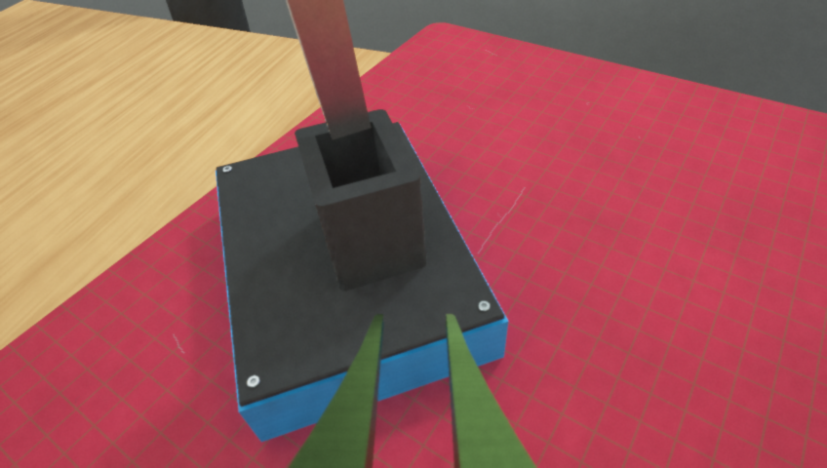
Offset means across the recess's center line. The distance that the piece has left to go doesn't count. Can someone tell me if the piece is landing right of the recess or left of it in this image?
It's landing left of it.

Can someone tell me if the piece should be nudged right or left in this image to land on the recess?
It should be nudged right.

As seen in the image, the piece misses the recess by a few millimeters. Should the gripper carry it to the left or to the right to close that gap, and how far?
To the right, 1 mm

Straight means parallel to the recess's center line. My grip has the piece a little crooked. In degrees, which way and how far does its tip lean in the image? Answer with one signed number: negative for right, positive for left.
-3°

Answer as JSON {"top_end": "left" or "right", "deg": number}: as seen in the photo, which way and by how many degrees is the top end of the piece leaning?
{"top_end": "left", "deg": 3}

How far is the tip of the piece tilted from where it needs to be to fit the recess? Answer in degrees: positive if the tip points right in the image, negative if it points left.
+3°

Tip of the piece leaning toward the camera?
No

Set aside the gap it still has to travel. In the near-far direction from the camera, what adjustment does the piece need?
Move it nearer the camera.
